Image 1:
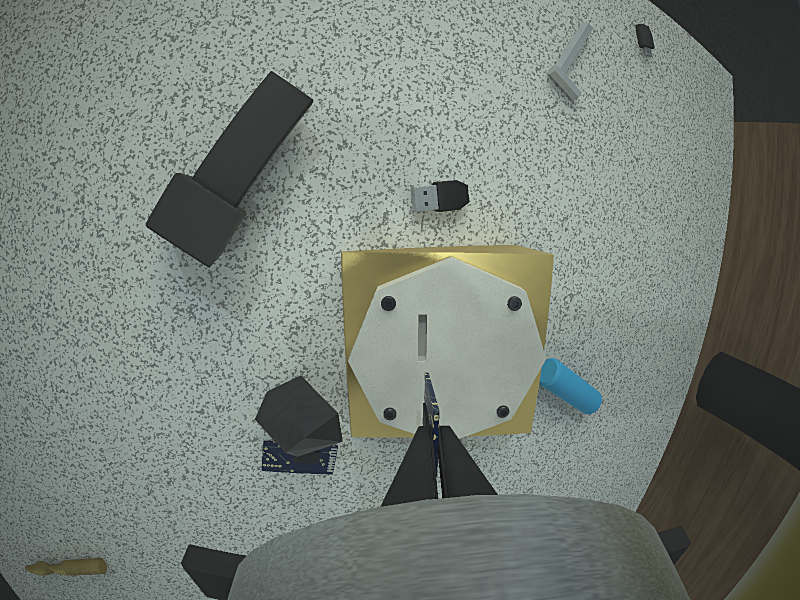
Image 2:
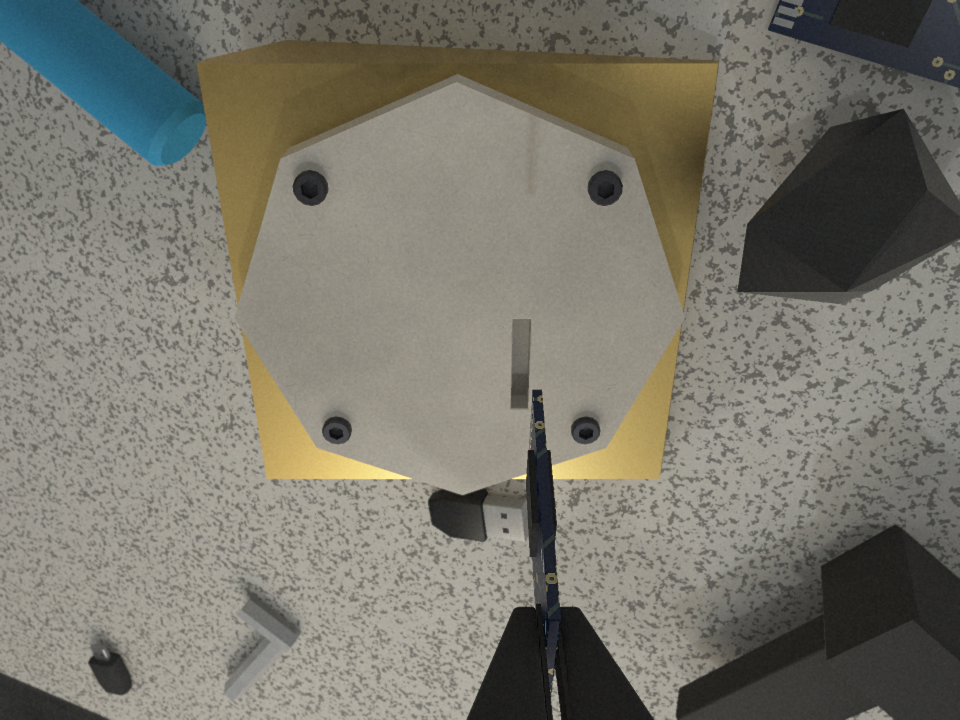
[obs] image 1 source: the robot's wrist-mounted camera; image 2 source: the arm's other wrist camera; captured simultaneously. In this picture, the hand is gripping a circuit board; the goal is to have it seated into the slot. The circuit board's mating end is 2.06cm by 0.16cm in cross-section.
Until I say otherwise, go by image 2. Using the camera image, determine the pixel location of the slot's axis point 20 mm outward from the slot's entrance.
(525, 414)
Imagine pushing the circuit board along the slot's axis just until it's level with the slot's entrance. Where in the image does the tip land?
(523, 327)
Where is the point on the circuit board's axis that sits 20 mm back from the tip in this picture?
(540, 526)
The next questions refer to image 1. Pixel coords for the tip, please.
(426, 398)
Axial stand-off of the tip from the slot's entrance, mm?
39.7 mm
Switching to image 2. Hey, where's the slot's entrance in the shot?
(520, 365)
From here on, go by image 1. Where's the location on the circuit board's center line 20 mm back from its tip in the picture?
(430, 417)
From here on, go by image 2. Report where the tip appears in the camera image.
(534, 432)
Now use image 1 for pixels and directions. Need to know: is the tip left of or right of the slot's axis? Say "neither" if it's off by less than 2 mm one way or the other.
neither
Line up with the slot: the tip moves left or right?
Right
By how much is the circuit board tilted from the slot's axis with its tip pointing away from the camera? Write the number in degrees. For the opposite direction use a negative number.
11.6
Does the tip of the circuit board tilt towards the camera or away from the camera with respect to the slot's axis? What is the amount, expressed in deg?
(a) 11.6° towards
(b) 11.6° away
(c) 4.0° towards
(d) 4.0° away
b
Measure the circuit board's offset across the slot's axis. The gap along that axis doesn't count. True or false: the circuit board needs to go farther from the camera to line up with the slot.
False
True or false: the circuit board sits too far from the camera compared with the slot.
True
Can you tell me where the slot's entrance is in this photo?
(422, 338)
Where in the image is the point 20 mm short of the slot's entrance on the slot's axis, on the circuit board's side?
(424, 355)
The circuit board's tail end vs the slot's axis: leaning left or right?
Right
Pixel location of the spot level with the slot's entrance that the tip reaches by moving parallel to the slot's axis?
(421, 356)
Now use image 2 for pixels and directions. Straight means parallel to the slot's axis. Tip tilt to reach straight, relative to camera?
11.6° away from the camera.
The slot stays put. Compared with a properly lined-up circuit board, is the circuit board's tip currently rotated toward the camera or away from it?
The tip is rotated 11.6° toward the camera.
